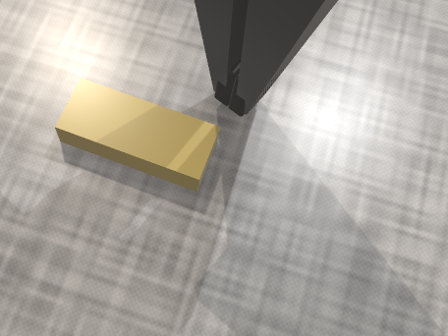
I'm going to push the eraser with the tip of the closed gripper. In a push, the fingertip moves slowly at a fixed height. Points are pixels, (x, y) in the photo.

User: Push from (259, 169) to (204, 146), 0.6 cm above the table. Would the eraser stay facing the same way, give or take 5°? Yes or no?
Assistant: Yes
